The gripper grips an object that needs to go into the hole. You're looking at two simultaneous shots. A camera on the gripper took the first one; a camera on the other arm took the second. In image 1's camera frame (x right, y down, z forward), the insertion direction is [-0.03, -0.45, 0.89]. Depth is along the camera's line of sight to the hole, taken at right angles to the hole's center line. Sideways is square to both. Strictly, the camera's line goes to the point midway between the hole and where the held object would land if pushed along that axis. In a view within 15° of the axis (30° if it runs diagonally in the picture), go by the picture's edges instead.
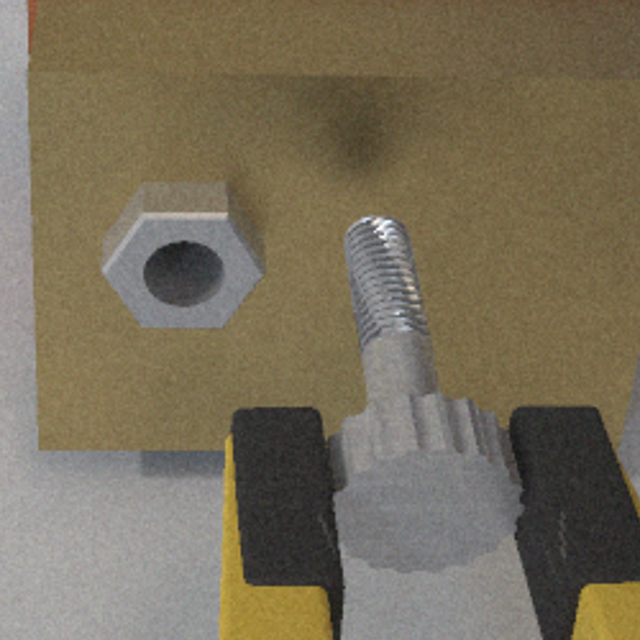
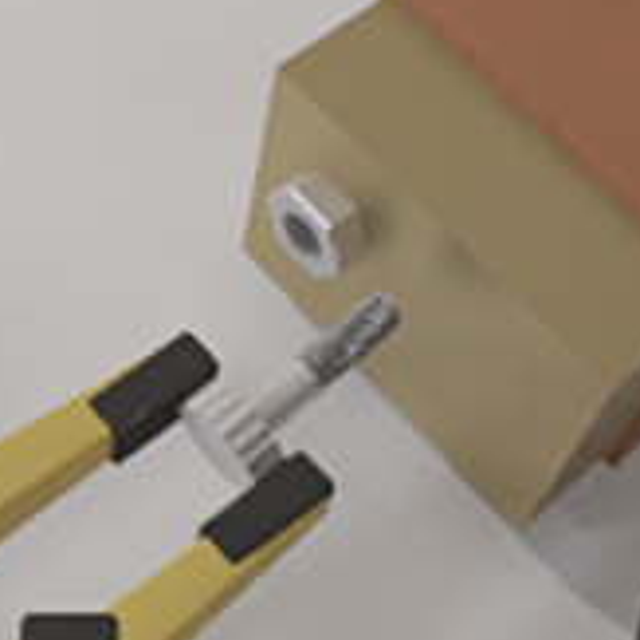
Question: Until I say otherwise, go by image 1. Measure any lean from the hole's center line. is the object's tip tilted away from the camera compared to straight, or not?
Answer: no
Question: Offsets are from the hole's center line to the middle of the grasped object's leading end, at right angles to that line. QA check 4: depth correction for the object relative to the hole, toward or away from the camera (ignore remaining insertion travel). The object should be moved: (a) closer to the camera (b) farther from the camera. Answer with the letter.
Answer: b
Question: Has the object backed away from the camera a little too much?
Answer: No
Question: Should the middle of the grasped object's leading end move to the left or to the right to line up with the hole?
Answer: left
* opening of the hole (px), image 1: (184, 274)
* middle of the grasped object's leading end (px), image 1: (376, 237)
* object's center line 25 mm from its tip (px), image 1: (417, 468)
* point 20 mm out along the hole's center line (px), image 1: (187, 432)
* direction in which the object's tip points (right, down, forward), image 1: [-0.03, -0.55, 0.83]
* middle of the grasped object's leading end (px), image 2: (388, 309)
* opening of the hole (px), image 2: (302, 236)
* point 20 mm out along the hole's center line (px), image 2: (188, 317)
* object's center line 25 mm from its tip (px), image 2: (241, 431)
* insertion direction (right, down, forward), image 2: [0.77, -0.50, 0.40]
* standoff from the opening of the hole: 1.4 mm
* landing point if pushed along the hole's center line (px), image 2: (396, 302)
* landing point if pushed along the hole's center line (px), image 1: (373, 228)
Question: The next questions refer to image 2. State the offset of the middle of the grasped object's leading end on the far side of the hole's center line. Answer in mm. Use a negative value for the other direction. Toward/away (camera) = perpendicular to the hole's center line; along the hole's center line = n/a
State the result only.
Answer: -10.5
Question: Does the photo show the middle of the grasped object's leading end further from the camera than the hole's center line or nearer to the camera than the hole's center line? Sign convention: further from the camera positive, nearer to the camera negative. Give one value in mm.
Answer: -10.5
